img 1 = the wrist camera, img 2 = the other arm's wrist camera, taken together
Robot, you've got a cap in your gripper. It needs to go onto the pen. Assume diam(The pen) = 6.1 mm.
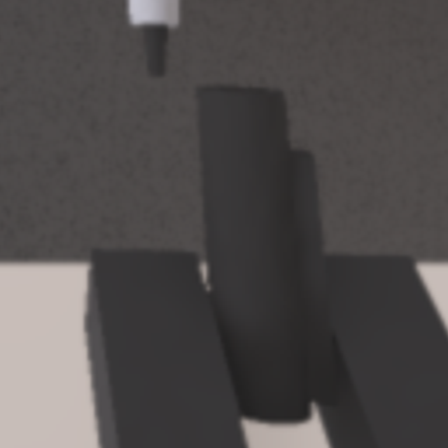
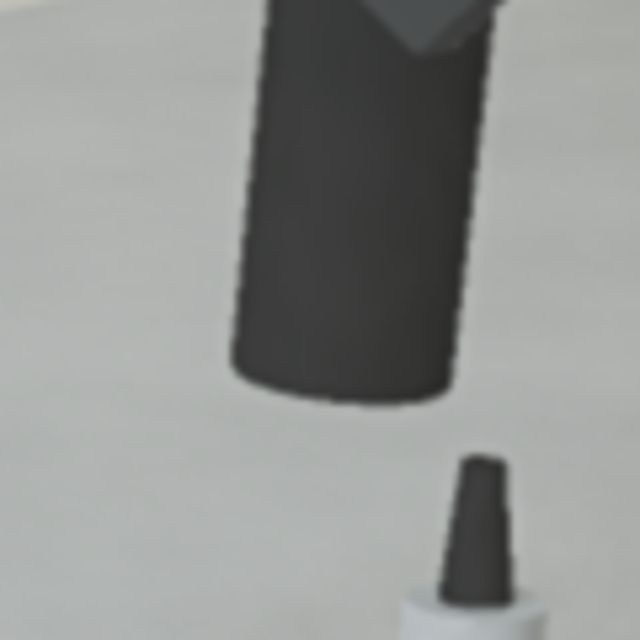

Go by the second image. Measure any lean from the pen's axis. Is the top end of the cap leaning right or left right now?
Right
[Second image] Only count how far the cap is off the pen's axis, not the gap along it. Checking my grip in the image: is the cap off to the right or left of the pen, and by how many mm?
Left, 5.7 mm
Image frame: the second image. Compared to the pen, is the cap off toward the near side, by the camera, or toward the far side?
Toward the far side, 8.3 mm.
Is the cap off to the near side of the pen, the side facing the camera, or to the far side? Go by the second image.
far
